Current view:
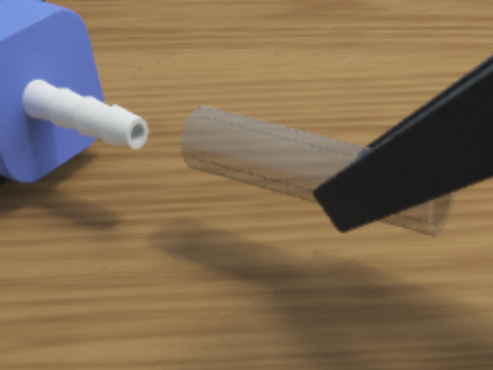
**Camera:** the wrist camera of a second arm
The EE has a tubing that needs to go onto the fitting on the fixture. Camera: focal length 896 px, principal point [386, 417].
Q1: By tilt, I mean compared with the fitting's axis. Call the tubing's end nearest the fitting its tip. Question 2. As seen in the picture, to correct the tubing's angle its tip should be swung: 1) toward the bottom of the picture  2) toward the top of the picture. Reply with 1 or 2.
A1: 2

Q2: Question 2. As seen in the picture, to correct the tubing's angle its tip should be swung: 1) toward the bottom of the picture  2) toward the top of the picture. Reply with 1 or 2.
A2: 2

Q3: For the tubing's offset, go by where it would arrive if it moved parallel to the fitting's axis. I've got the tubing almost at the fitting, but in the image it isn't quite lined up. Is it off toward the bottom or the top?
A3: top

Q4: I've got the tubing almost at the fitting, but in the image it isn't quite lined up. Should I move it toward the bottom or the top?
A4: bottom

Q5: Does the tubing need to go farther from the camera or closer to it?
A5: Closer to the camera, by 2 mm.
